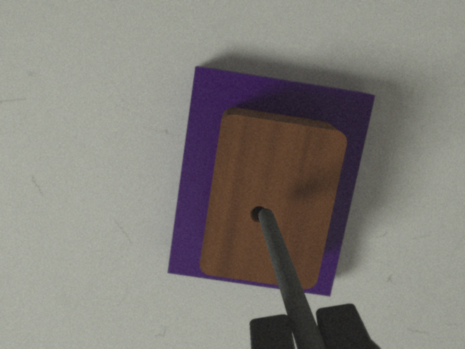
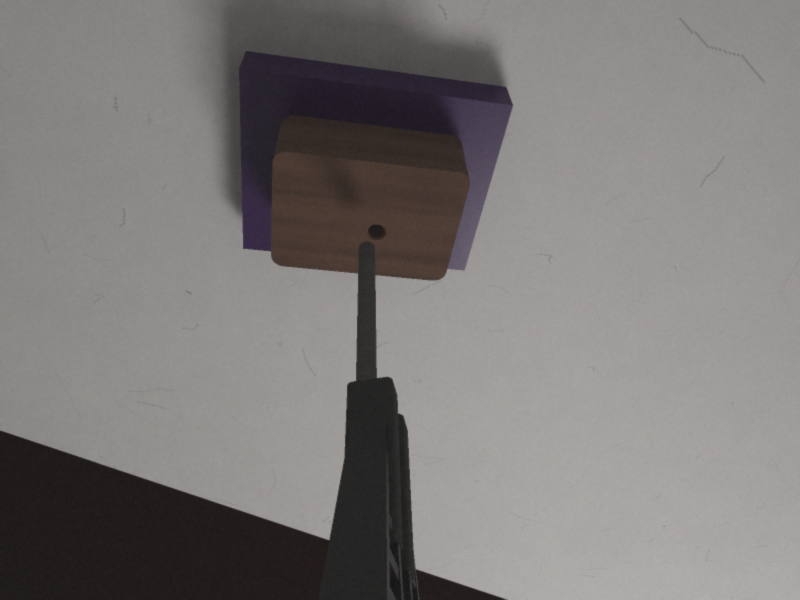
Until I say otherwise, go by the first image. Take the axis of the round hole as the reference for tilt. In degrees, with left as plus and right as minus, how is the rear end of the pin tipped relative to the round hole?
-2.7°
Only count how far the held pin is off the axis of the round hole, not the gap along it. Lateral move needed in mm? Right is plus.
-1.8 mm
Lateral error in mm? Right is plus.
1.8 mm
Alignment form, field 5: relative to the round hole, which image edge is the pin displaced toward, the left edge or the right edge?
Right edge
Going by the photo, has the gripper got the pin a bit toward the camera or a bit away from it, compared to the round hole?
A bit toward the camera, 2.1 mm.
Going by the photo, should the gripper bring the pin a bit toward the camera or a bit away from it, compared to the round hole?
A bit away from the camera, 2.1 mm.
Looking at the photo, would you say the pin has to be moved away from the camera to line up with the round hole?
Yes
